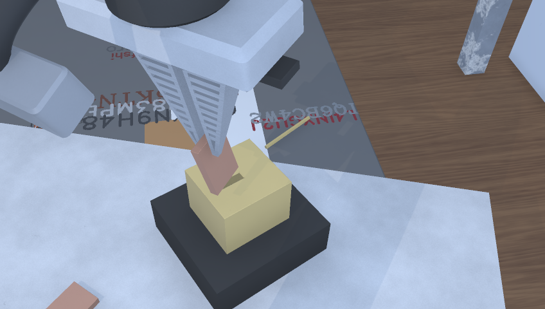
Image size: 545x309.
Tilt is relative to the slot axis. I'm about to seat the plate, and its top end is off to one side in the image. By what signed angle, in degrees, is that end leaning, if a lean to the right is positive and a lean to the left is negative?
-13°
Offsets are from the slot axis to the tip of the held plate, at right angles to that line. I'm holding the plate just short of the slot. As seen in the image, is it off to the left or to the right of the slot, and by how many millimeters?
To the left, 1.2 mm
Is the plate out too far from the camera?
No
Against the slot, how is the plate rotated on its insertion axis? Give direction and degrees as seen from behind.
Anticlockwise 23°
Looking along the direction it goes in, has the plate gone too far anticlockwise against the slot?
Yes
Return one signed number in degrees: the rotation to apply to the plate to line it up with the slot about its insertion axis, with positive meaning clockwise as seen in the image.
23
